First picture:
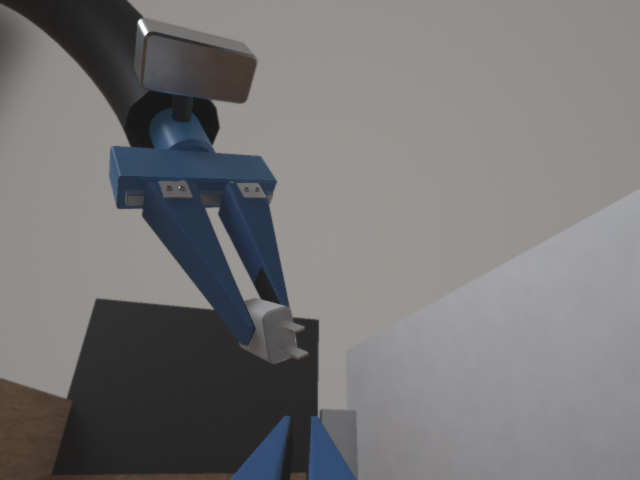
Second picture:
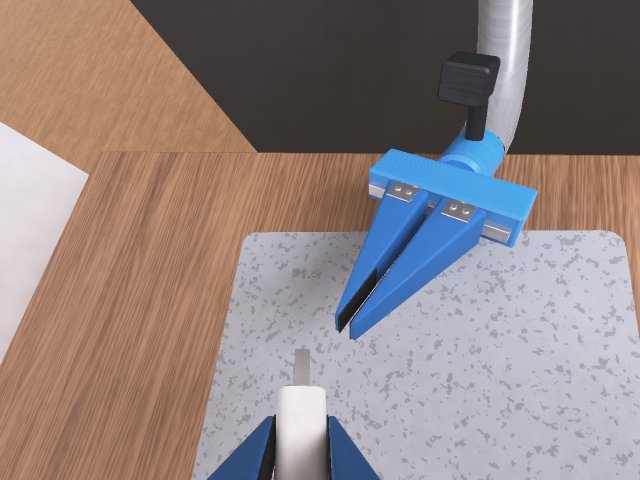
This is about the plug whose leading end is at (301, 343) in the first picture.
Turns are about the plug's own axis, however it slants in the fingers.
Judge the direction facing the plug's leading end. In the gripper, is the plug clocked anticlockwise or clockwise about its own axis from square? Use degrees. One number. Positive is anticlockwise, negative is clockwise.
+5.9

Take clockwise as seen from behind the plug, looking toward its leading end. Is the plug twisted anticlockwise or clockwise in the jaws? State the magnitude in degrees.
5.9 deg clockwise

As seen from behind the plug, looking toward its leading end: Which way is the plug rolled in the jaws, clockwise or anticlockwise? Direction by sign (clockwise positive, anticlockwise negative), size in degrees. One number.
+5.9
